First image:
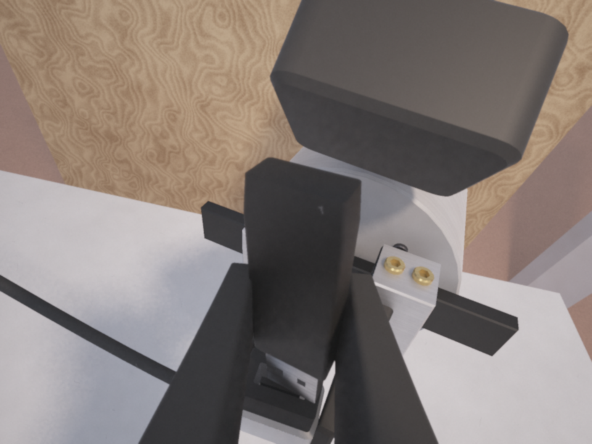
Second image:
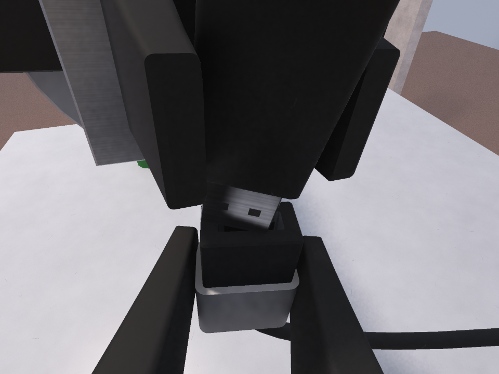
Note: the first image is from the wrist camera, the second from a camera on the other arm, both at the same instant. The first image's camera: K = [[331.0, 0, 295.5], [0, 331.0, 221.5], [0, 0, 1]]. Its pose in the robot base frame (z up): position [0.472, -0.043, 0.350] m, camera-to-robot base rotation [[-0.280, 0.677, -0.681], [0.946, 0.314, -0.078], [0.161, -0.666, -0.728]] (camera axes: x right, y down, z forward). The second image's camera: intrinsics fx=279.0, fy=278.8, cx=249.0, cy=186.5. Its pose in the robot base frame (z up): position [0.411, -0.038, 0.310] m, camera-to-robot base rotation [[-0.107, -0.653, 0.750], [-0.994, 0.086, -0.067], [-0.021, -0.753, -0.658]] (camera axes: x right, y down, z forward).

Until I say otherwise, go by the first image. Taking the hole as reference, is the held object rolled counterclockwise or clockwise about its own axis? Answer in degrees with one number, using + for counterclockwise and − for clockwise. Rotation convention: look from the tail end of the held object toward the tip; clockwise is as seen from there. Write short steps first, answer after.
Across its tip, its midline runs from [271, 369] to [318, 394]
Matched to the hole, that would run from [269, 374] to [320, 389]
So it's rolled about 12° clockwise
Answer: -12
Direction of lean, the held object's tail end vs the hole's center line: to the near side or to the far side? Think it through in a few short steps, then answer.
Tip at [294, 381]
50 mm back along its center line: [302, 187]
If it were straight, that would be at [324, 236]
The difference has a component of 50.8 px to the far side
At about 5.57 px/mm, that's 50.8 / 5.57 = 9.1 mm
Its tail end leans asin(9.1 / 50) = 10° that way, so its tip points to the near side
Answer: far side
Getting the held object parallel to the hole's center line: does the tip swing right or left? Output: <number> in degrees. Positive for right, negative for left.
-4
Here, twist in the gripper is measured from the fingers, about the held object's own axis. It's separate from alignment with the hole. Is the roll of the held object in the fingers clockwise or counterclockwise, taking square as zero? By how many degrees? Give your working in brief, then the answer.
Across its tip, its midline runs from [271, 369] to [318, 394]
Square in the fingers, that would run from [267, 380] to [321, 383]
So it's rolled about 25° clockwise
Answer: 25° clockwise
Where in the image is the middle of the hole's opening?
[282, 380]
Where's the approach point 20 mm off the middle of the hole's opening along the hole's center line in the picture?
[286, 344]
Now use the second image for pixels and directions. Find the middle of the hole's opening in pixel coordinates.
[250, 221]
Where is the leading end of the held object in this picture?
[235, 217]
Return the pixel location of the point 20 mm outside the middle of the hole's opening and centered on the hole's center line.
[260, 123]
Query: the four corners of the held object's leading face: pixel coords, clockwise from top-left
[205, 201], [268, 214], [266, 235], [199, 221]
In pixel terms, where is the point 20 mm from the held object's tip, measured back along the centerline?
[258, 130]
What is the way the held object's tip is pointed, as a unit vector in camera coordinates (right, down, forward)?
[-0.18, 0.64, 0.74]
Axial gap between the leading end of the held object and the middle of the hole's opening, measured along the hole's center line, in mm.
1.2 mm
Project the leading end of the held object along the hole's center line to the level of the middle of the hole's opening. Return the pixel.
[235, 222]
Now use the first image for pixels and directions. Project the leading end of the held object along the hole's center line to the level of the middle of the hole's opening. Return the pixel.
[294, 383]
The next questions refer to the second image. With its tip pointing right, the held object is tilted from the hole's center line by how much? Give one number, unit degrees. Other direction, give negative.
-7
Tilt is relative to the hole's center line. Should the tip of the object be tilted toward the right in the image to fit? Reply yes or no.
yes
